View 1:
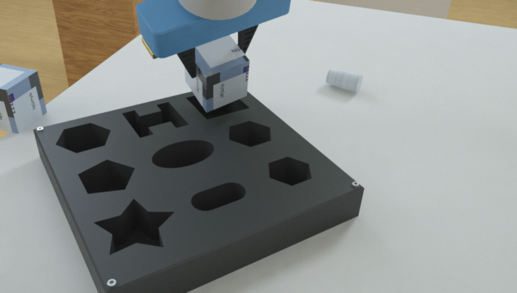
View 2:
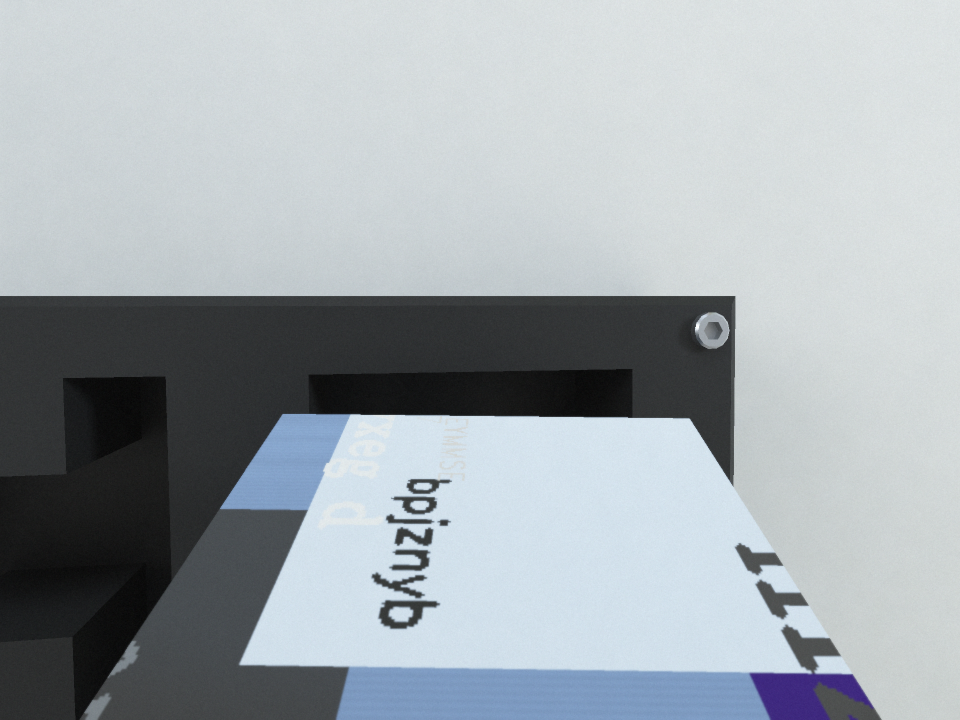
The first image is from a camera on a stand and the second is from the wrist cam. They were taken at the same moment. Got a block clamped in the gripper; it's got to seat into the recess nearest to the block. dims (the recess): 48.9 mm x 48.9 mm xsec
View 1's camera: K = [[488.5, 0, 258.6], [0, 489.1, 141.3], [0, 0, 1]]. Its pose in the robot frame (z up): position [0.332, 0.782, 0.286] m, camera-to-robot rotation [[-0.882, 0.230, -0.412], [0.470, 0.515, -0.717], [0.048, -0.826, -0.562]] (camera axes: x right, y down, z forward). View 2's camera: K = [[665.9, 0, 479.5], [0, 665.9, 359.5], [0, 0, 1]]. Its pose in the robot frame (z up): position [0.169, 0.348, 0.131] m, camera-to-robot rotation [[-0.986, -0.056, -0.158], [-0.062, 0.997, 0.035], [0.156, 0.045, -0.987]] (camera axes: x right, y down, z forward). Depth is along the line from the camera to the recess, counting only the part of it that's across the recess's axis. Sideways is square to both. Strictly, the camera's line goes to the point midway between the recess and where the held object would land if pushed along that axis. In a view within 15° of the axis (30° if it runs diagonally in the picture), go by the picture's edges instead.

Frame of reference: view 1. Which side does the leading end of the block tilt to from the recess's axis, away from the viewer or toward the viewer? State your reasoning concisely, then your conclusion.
If it were straight, the block would be seen about 62° from end-on
It's seen about 41° from end-on
Its rear end leans 62 - 41 = 21° toward the viewer, so its leading end points away from the viewer
So: away

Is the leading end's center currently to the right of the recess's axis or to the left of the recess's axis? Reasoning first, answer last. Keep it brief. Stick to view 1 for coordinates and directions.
Leading end at (215, 88), recess at (217, 102)
Gap along the axis ≈ 17.1 mm
Pushed straight in, it lands at (216, 103)
Its miss has a component of 1.3 px to the left
Scale that way ≈ 0.97 px/mm
Offset = 1.3 / 0.97 = 1.3 mm
So: left

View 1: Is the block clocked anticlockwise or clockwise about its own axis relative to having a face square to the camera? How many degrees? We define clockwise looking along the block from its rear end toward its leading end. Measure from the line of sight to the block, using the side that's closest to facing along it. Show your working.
Across its leading end, its midline runs from (195, 96) to (235, 80)
Square to the camera, that would run from (193, 88) to (238, 89)
So it's rolled about 29° anticlockwise
So: anticlockwise, 29°

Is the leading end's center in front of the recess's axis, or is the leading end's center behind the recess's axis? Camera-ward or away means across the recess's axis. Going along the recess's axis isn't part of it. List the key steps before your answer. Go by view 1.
View 1: leading end at (215, 88), recess at (217, 102)
View 2: leading end at (483, 580), recess at (477, 533)
Let g be the gap along the axis, d the offset away from view 1's camera, and s the offset to the right in view 1
s ≈ -1.4 mm
In view 1 it looks 14.1 mm out along the axis: 0.87 g + 0.5 d = 14.1
In view 2 it looks -2.0 mm across the axis (right is positive): 0.81 d + 0.59 s = -2.0
Solving: g = 17.0 mm, d = -1.4 mm
So: in front
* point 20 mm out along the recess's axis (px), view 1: (217, 85)
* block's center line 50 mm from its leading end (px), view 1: (216, 53)
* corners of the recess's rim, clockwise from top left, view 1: (185, 97), (226, 87), (249, 107), (207, 119)
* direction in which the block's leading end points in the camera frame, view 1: [-0.07, 0.57, 0.82]
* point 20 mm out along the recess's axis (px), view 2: (503, 582)
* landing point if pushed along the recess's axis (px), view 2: (465, 538)

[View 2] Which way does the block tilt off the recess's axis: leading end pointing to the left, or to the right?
right

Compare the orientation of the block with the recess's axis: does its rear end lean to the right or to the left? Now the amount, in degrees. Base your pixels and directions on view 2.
left, 16°
